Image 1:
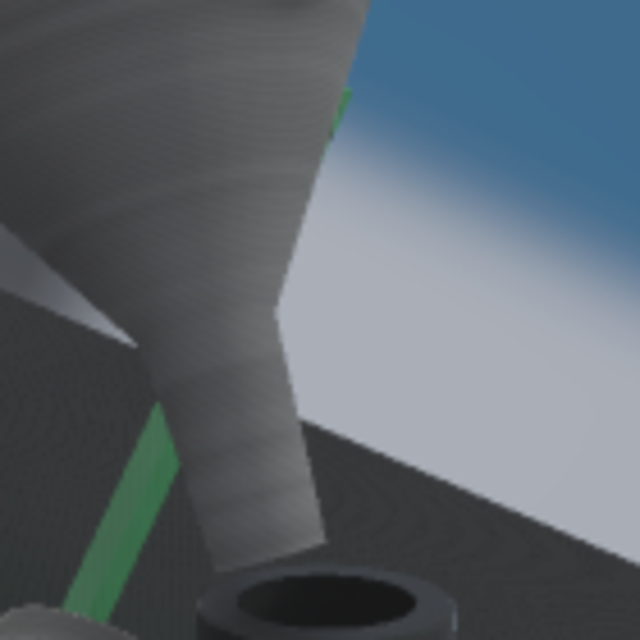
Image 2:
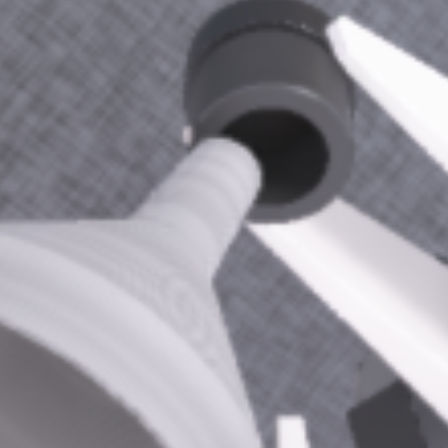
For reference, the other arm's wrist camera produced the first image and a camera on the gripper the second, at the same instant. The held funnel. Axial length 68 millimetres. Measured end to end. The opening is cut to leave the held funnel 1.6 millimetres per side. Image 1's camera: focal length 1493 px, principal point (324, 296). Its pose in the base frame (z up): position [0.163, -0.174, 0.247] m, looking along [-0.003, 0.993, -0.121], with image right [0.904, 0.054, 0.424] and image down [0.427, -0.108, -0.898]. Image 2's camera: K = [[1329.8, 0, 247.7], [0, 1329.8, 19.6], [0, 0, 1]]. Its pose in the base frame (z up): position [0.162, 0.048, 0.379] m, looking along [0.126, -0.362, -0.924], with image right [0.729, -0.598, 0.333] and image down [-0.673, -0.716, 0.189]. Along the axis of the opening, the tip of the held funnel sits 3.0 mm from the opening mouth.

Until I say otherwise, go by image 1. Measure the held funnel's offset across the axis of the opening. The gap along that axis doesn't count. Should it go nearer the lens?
Yes

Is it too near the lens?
No

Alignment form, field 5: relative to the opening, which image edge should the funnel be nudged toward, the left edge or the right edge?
Right edge

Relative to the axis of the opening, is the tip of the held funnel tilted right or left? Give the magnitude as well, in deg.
right, 16°

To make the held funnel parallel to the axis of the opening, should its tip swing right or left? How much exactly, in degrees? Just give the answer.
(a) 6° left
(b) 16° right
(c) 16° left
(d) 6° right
c

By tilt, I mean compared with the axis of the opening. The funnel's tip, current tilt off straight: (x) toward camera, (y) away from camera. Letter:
x

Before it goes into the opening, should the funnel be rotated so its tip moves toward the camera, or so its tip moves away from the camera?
It should be rotated so its tip moves away from the camera.

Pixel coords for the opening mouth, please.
(326, 600)

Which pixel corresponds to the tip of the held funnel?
(271, 557)

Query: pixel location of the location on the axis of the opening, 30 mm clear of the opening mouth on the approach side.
(330, 282)

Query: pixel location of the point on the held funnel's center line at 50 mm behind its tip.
(136, 70)

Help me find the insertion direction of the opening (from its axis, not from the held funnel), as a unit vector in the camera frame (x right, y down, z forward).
[-0.01, 0.99, 0.10]

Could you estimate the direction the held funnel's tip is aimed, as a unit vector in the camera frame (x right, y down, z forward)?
[0.27, 0.95, -0.12]

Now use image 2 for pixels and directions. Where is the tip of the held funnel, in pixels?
(225, 171)

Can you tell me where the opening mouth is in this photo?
(271, 157)

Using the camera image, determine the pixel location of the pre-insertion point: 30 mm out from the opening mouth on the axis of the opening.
(274, 286)

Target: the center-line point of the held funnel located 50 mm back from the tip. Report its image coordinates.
(58, 404)

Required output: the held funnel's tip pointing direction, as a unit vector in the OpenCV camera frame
[0.36, -0.43, 0.83]

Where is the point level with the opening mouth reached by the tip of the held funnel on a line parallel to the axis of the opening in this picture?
(225, 160)

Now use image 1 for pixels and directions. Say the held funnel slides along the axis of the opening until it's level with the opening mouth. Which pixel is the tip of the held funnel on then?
(271, 587)
